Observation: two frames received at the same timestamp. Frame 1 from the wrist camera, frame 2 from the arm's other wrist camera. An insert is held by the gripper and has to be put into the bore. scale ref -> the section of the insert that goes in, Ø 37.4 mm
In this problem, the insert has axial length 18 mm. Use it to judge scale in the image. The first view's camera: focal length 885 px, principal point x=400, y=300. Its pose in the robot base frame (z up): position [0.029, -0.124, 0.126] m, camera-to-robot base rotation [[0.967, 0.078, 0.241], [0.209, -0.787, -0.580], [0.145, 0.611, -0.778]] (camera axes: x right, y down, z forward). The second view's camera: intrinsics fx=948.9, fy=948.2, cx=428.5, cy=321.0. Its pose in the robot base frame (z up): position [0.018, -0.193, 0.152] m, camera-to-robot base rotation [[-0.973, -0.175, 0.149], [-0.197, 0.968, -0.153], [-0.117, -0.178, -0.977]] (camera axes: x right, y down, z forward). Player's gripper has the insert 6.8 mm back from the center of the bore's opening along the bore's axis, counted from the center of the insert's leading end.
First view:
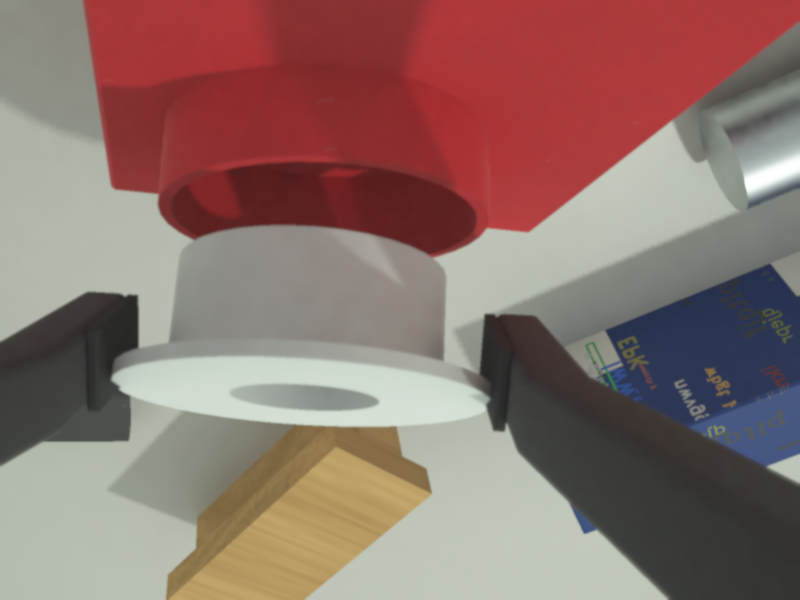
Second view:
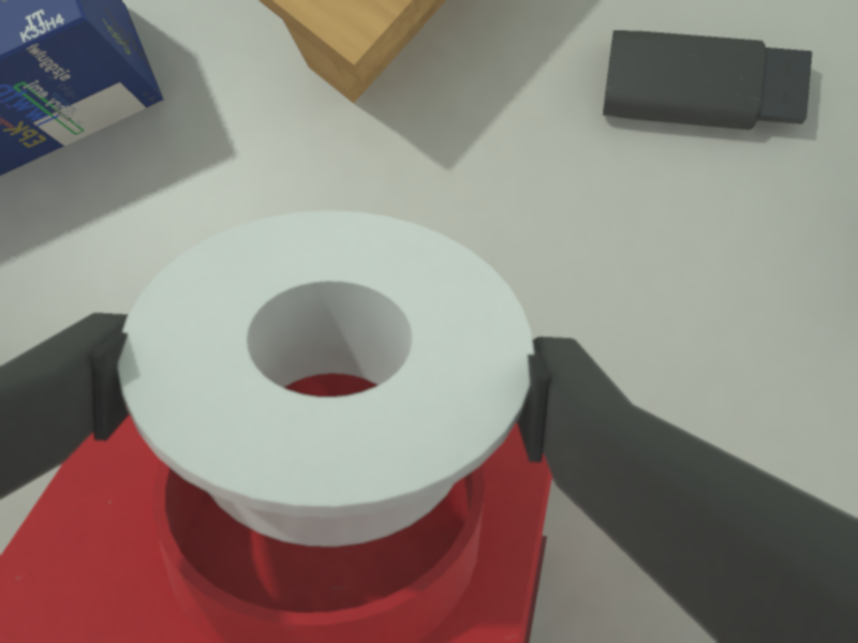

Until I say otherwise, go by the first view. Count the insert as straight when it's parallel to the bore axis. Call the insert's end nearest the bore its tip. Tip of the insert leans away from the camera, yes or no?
Yes
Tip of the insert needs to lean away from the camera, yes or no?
No
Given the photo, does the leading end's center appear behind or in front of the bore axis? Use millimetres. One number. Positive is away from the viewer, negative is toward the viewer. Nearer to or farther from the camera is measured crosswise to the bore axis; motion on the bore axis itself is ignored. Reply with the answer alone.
+3.2
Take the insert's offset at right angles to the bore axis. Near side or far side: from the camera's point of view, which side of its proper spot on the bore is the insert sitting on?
Far side
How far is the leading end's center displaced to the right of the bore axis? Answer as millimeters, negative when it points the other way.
-1.3
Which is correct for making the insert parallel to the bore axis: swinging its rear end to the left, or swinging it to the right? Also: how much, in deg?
2° right
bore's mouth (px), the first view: x=325, y=221
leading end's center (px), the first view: x=314, y=273
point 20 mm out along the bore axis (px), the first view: x=320, y=362
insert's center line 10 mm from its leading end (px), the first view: x=309, y=342
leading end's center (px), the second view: x=331, y=427
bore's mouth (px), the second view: x=320, y=476
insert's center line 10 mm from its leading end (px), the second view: x=331, y=378
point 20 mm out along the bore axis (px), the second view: x=313, y=375
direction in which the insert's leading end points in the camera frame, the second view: [-0.06, 0.72, 0.69]
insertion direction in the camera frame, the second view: [-0.03, 0.74, 0.67]
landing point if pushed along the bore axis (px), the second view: x=333, y=459
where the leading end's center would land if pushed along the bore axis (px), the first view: x=316, y=228
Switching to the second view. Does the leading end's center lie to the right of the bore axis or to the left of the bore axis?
right
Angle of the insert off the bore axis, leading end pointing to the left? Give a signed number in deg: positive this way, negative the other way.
+1
